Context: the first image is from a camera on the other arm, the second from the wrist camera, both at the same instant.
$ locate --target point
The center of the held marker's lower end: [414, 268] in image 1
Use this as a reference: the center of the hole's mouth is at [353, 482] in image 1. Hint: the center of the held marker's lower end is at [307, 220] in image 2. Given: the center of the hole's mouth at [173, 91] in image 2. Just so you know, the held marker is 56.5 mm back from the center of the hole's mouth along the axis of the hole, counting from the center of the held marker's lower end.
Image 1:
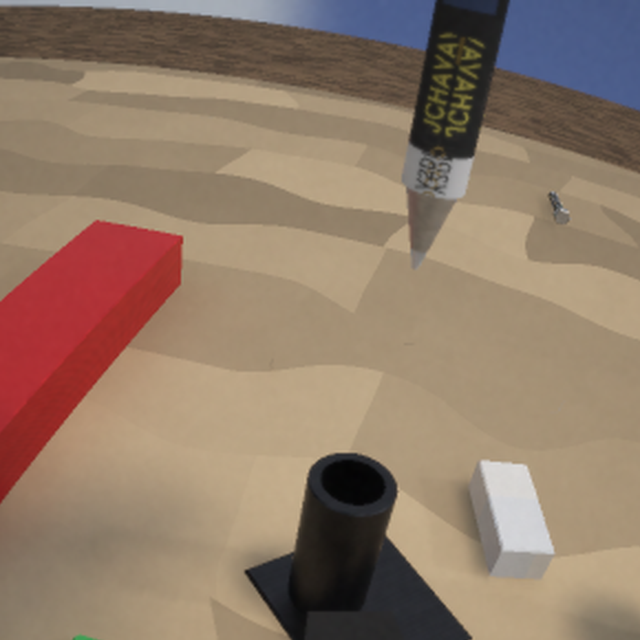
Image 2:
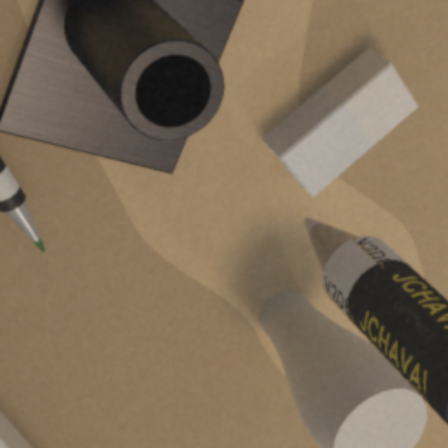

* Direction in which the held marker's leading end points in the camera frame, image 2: [-0.54, -0.46, 0.71]
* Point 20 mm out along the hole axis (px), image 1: [368, 416]
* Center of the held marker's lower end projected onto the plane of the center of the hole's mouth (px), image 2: [187, 95]
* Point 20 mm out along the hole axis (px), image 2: [209, 129]
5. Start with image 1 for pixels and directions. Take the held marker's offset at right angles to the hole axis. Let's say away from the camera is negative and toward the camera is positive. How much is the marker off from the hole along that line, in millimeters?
-2 mm
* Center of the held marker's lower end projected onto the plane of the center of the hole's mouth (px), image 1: [363, 478]
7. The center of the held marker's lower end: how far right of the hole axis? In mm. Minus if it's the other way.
2
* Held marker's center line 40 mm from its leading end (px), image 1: [458, 70]
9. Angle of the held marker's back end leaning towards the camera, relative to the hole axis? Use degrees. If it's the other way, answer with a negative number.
-0.8
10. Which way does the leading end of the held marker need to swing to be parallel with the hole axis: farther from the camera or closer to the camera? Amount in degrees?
Farther, 0.8°
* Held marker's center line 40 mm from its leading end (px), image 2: [435, 348]
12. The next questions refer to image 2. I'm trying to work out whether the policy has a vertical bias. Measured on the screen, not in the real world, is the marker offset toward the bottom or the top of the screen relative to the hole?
Bottom
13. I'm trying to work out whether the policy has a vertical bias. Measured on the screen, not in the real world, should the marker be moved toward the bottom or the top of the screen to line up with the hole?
Top
